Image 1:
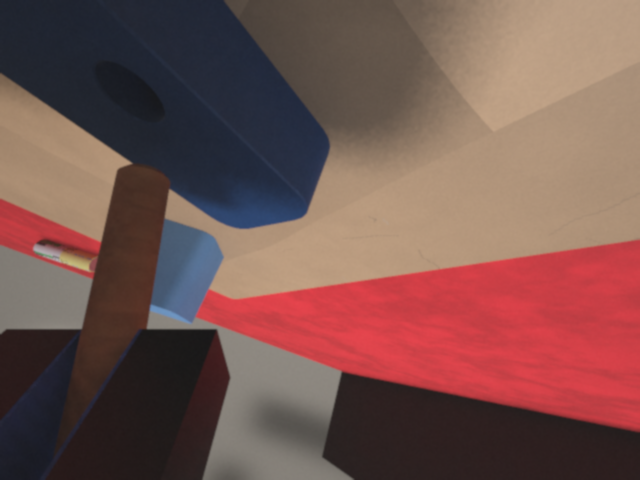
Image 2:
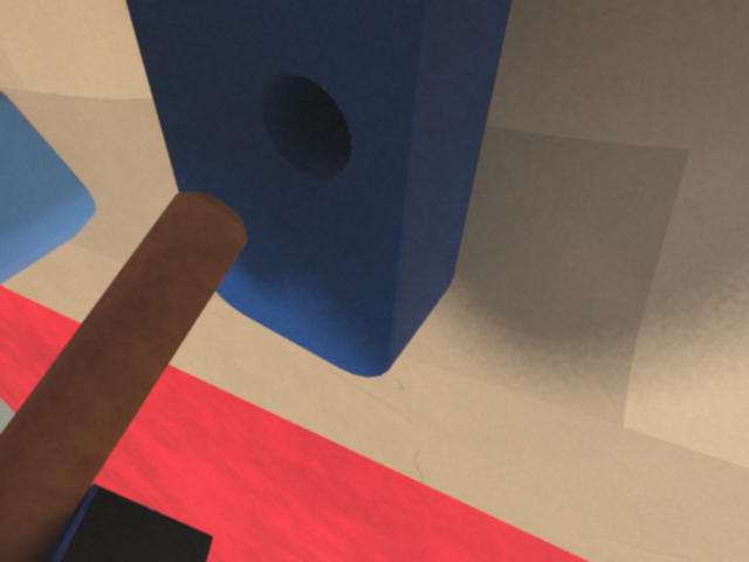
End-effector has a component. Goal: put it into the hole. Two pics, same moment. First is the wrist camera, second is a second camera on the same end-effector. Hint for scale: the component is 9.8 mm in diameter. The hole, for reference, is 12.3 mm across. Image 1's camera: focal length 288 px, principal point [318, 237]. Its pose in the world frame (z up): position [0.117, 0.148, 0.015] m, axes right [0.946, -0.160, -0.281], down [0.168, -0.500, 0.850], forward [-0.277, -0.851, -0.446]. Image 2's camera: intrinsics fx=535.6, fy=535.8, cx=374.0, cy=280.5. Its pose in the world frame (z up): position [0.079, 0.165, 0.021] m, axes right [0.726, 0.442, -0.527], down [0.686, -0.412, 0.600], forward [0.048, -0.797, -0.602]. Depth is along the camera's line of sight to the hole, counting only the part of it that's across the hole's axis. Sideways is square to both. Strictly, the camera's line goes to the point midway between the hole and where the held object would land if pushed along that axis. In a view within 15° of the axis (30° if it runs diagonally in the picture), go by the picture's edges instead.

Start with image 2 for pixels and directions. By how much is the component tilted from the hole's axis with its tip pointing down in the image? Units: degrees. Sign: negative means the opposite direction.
-17.4
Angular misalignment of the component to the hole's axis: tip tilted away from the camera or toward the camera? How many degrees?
Toward, 9.3°
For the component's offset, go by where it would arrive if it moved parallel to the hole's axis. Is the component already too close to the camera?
No
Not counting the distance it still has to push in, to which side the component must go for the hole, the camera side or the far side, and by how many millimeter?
To the camera side, 13 mm.
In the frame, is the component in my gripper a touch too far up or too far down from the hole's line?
down
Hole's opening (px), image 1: [130, 95]
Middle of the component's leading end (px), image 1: [145, 172]
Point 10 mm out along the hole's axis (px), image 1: [96, 133]
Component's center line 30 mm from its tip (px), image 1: [117, 318]
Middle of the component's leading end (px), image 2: [217, 210]
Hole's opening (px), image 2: [304, 131]
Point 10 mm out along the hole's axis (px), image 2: [243, 174]
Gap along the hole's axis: 7 mm
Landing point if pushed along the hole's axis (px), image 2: [257, 181]
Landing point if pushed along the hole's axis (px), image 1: [163, 148]
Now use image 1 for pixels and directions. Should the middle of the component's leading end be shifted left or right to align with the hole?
Left
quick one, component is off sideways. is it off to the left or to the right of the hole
to the right
